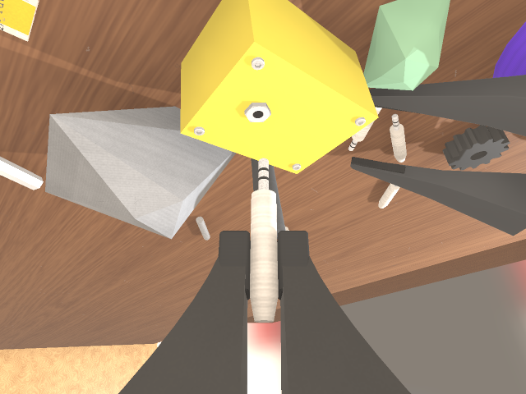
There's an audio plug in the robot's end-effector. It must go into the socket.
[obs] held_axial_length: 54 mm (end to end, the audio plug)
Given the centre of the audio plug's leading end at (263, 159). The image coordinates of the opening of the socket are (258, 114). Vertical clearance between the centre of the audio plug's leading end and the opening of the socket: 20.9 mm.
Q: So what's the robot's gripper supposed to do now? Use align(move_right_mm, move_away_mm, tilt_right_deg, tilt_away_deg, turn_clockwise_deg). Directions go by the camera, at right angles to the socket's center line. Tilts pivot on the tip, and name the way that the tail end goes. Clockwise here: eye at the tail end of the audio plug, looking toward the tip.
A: align(0.2, -0.1, 6, 0, 0)
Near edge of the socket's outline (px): (257, 110)
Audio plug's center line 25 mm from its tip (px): (263, 225)
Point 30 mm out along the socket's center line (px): (267, 182)
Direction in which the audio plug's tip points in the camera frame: [0.00, -0.89, 0.46]
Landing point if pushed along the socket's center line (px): (257, 114)
